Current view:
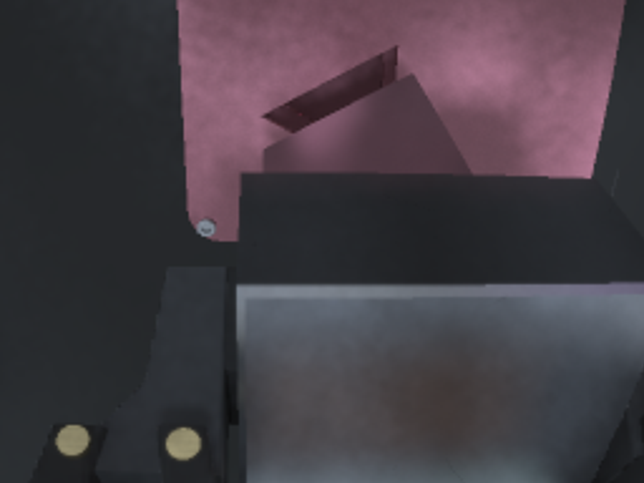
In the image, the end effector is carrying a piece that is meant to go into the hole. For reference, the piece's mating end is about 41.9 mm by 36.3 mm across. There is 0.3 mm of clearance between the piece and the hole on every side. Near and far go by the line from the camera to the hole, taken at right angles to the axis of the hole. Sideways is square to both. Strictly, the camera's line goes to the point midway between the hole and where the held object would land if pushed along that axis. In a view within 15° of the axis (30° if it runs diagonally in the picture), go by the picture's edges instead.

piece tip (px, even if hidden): (358, 148)
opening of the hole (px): (349, 117)
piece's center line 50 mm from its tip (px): (389, 256)
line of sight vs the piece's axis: 26°
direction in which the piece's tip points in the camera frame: [0.02, -0.55, 0.83]
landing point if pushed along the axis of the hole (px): (348, 117)
